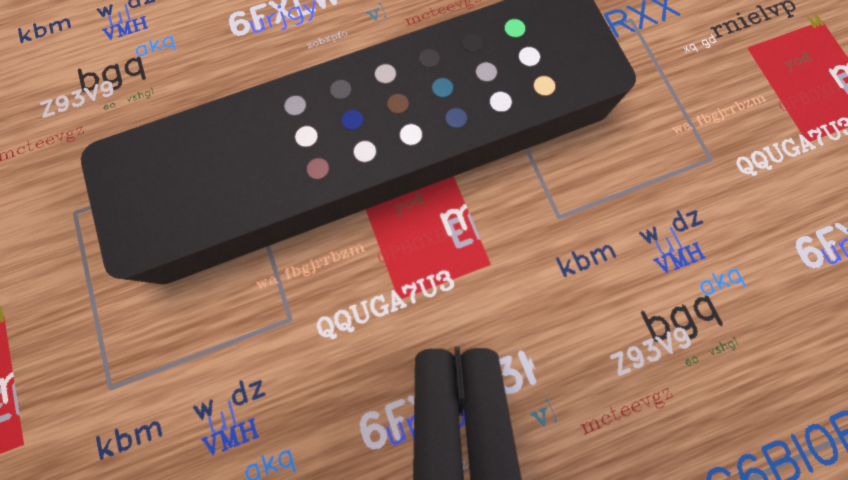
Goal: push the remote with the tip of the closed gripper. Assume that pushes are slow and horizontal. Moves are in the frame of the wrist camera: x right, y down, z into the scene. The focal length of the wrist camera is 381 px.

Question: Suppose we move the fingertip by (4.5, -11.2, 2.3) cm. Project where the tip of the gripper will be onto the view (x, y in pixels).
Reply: (567, 47)

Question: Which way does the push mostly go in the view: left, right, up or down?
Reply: up

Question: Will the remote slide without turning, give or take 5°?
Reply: No

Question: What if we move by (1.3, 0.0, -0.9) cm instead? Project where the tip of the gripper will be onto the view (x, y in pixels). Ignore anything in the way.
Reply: (501, 364)
